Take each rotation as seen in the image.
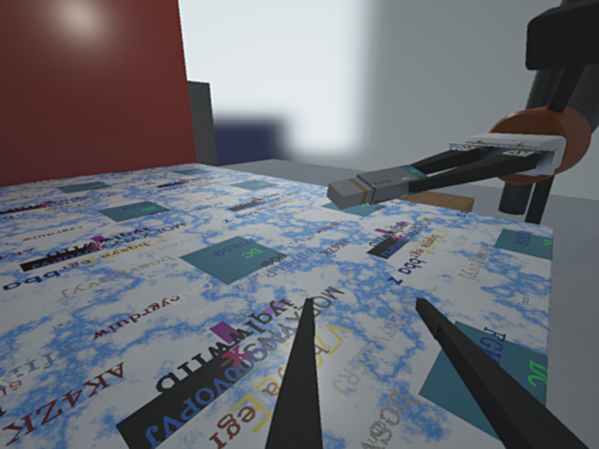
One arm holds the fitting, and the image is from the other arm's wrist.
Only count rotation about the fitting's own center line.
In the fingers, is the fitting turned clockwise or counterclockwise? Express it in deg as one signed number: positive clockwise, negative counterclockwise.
+18.2
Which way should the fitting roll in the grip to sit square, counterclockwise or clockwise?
counterclockwise
